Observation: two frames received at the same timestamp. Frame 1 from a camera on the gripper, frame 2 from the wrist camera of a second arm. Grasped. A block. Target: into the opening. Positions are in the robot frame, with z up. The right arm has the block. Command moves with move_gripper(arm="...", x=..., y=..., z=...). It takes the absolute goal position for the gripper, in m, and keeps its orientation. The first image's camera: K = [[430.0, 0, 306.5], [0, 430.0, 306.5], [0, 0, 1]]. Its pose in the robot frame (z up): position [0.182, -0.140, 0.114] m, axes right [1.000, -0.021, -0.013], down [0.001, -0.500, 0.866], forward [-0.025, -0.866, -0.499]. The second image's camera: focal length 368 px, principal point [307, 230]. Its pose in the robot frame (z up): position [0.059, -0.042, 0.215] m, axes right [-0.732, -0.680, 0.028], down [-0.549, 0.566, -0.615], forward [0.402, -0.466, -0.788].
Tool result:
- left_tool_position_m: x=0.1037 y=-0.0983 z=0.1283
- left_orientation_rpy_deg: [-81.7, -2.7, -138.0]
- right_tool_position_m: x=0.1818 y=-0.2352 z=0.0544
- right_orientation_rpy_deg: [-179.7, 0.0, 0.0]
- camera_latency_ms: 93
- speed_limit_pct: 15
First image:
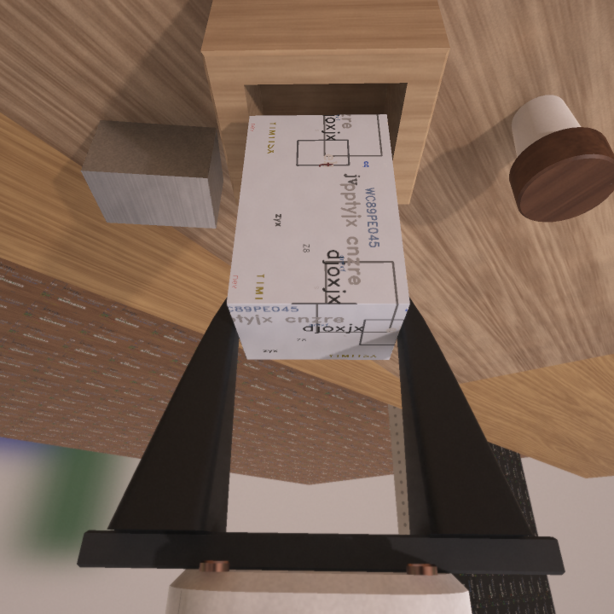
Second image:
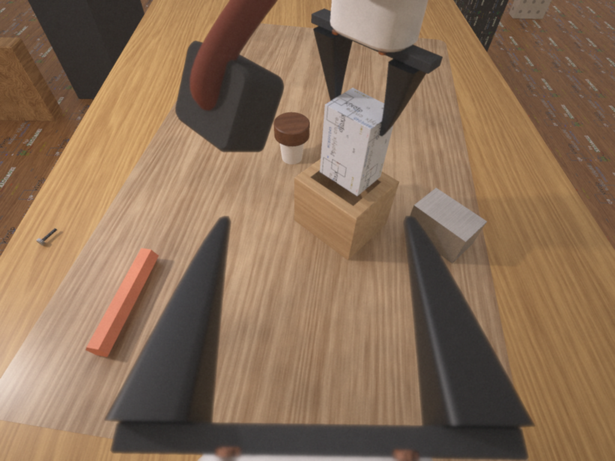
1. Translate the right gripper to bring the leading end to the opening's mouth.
move_gripper(arm="right", x=0.1839, y=-0.2331, z=0.0484)
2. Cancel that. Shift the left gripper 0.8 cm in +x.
move_gripper(arm="left", x=0.1117, y=-0.0983, z=0.1283)
